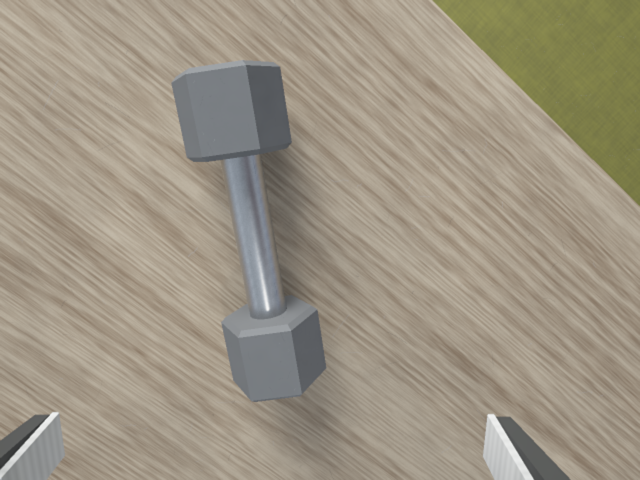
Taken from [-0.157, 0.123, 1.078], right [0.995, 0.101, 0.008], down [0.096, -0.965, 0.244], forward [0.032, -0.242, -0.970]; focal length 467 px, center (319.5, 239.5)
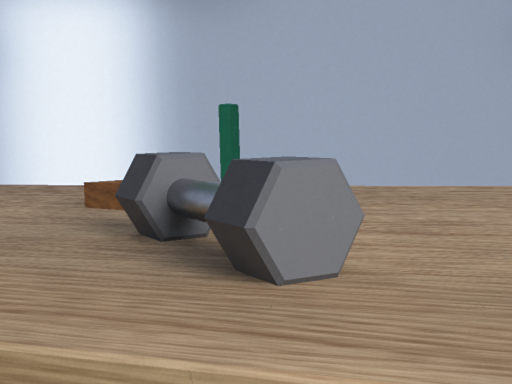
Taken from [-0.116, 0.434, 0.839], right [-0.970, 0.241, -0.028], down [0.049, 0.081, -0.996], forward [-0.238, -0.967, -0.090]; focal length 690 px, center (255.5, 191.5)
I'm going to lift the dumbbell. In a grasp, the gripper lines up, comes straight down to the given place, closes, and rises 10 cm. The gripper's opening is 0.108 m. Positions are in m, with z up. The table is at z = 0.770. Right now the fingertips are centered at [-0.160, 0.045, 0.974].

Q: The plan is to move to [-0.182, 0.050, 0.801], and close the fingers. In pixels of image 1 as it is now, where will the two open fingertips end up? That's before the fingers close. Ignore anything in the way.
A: [174, 239] and [352, 241]

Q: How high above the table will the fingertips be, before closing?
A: 0.031 m

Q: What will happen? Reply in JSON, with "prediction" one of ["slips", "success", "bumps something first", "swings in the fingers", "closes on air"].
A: {"prediction": "slips"}
